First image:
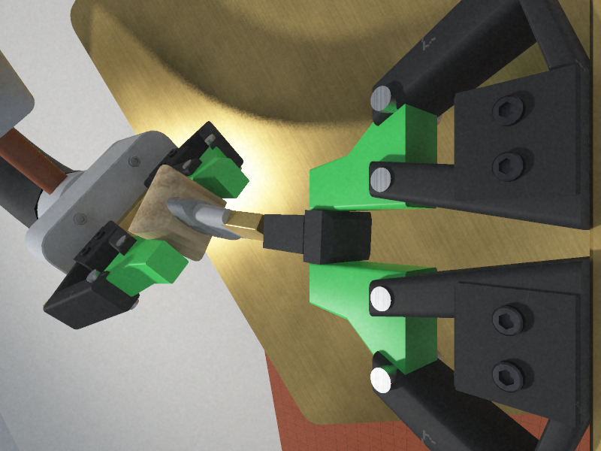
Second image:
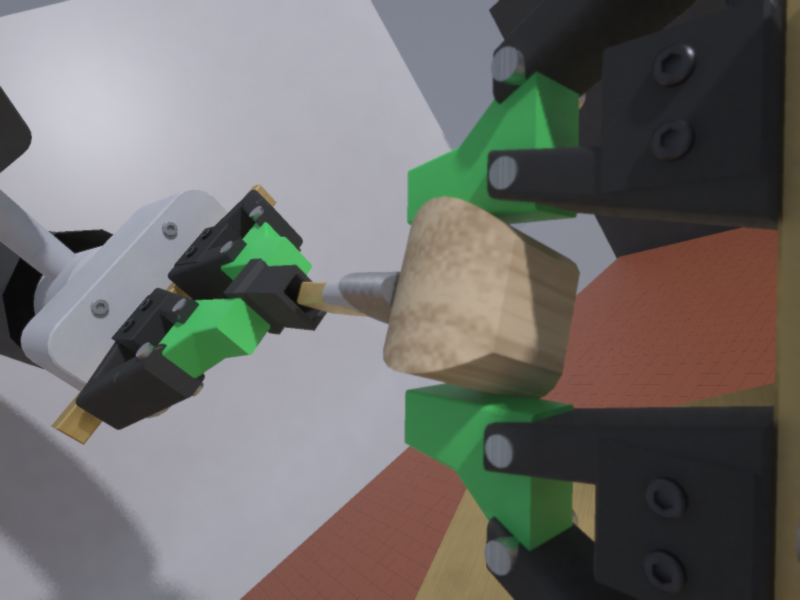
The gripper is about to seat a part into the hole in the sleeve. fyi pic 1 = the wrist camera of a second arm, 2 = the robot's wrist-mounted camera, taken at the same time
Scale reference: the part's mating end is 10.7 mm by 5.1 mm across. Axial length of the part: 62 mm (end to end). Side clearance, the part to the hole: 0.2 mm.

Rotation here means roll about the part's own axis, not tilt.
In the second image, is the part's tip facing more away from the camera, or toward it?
Away

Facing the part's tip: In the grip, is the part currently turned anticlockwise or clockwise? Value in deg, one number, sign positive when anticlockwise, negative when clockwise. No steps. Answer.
15

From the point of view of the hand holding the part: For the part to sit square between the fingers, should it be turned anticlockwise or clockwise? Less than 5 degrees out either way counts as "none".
Anticlockwise

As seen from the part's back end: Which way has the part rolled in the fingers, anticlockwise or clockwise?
Clockwise
